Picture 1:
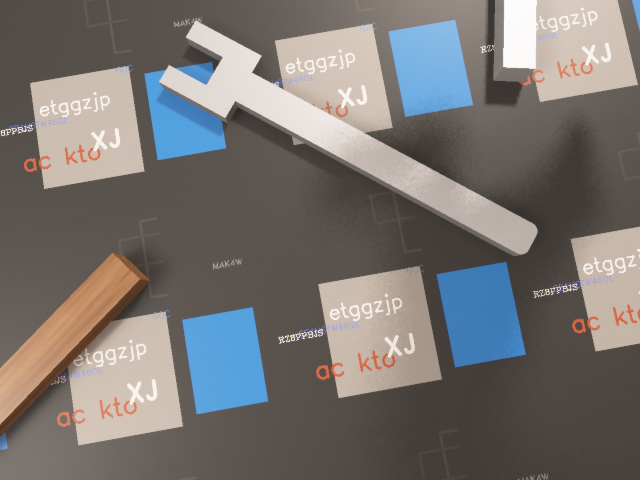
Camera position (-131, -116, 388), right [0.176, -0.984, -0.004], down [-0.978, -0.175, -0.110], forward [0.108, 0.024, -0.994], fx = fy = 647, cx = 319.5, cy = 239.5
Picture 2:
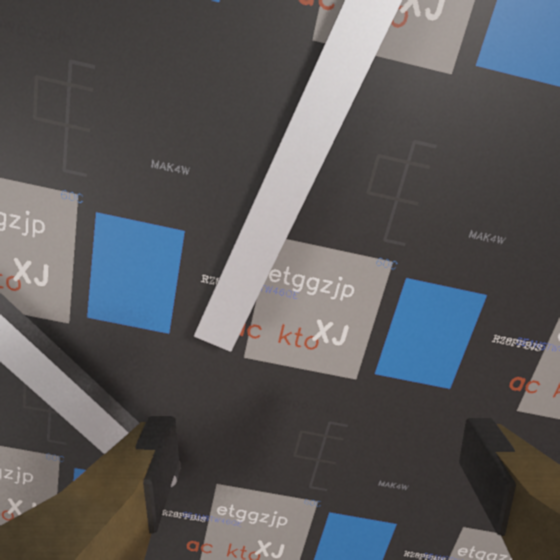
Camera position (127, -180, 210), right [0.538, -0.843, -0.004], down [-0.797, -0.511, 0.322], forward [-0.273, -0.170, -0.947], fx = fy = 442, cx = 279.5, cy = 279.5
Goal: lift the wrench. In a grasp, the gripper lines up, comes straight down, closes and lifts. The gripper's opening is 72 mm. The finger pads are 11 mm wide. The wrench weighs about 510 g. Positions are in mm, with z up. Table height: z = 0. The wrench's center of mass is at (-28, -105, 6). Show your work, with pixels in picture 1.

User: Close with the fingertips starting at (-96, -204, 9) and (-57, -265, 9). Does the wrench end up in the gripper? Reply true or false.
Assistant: Open fingertips: (482, 278) and (594, 232)
Their height above the table: 9 mm
Way in: clear.
The fingers overlap it by 2 mm from their tips.
They only catch its edge, so the first finger pushes it aside.
Answer: false
